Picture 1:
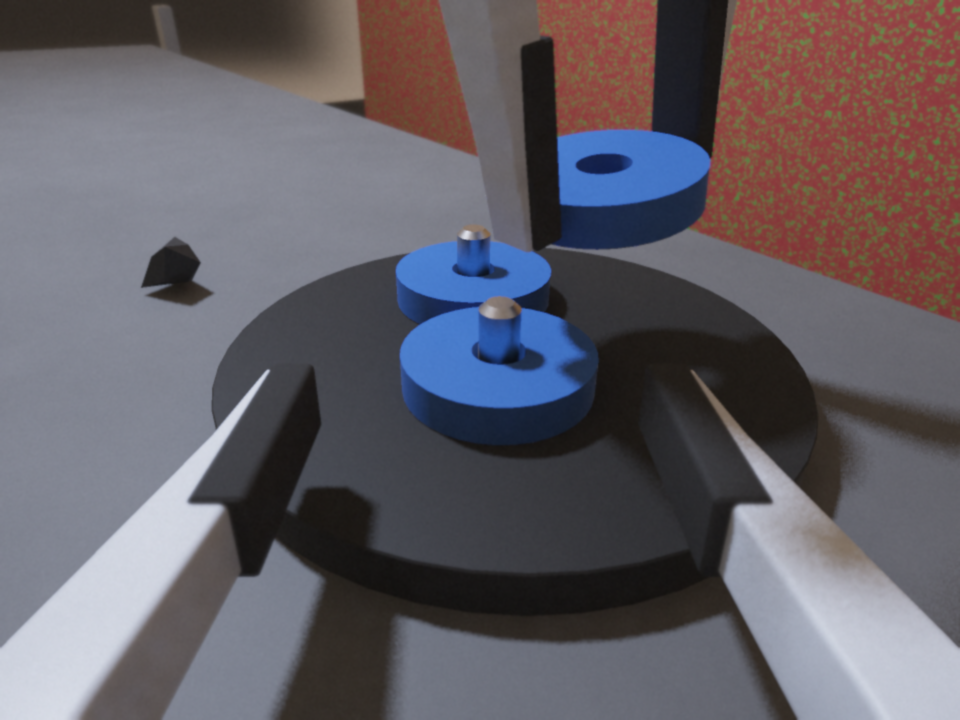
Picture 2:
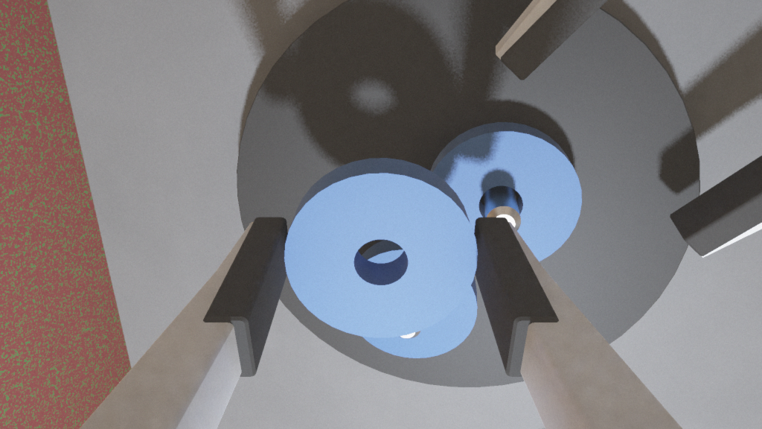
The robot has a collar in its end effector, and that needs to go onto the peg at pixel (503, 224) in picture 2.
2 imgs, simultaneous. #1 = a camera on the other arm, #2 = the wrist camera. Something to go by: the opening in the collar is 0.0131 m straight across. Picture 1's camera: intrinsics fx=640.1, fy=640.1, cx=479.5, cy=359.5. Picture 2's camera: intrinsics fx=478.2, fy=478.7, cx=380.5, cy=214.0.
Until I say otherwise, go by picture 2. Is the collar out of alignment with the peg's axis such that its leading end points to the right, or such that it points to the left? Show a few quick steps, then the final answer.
Leading end at (381,242)
10 mm back along its center line: (381,262)
If it were straight, that would be at (374,262)
The difference has a component of 6.5 px to the right
At about 4.11 px/mm, that's 6.5 / 4.11 = 1.6 mm
Its tail end leans asin(1.6 / 10) = 9° that way, so its leading end points to the left
=> left
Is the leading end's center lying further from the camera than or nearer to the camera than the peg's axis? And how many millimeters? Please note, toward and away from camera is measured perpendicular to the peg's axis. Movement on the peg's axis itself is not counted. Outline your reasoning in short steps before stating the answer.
Picture 2: leading end at (381,242), peg at (503,224)
Picture 1: leading end at (603,204), peg at (500,302)
Let g be the gap along the axis, d the offset away from picture 2's camera, and s the offset to the right in picture 2
s ≈ -32.3 mm
In picture 2 it looks 0.2 mm out along the axis: 0.46 g + 0.86 d + 0.22 s = 0.2
In picture 1 it looks 24.0 mm out along the axis: 0.9 g + 0.33 d - 0.29 s = 24.0
Solving: g = 16.4 mm, d = -0.3 mm
=> nearer, 0.3 mm
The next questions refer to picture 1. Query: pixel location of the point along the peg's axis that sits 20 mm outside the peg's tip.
(502,216)
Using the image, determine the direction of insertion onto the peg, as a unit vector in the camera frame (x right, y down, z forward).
[-0.01, 0.86, 0.52]
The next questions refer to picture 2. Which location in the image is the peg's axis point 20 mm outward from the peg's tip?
(509,262)
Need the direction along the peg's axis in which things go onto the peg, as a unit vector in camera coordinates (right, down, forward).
[0.16, -0.44, 0.88]
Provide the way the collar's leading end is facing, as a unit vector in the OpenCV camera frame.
[0.00, -0.45, 0.89]
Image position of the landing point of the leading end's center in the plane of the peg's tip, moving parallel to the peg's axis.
(389,214)
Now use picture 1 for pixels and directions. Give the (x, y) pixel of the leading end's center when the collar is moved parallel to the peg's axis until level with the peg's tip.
(596,267)
